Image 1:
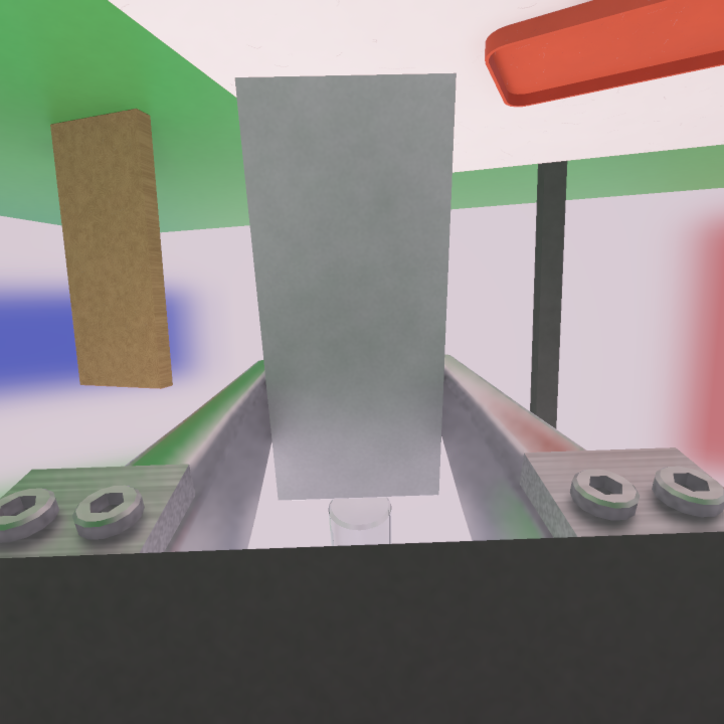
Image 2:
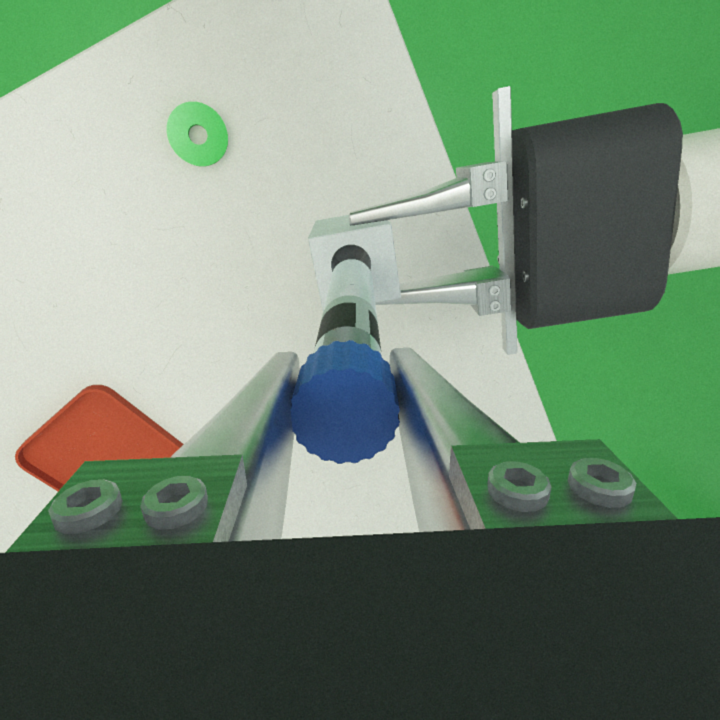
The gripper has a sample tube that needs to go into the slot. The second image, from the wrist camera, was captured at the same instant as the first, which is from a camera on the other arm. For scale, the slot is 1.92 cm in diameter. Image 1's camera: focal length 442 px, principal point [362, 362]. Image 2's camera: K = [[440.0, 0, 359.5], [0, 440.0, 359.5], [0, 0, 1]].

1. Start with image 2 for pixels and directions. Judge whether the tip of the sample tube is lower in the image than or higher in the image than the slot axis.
Lower

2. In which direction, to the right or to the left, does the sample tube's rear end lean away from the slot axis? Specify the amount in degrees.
2° left

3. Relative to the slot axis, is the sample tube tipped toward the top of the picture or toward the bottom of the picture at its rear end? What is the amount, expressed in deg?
1° down

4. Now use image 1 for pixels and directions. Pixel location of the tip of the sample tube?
[359, 504]

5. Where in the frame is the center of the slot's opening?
[348, 449]

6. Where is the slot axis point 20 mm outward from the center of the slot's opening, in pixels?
[350, 511]

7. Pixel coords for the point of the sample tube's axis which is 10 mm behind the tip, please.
[361, 531]

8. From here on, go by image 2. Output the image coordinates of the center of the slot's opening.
[351, 265]

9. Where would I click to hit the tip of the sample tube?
[351, 279]

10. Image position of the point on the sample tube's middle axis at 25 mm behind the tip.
[350, 295]

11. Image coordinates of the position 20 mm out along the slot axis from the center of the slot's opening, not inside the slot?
[352, 274]

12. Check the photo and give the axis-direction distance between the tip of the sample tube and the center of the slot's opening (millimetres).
18

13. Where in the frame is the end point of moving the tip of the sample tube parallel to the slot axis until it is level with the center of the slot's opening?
[350, 270]

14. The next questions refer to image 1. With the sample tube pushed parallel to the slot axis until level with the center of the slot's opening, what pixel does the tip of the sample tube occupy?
[358, 447]
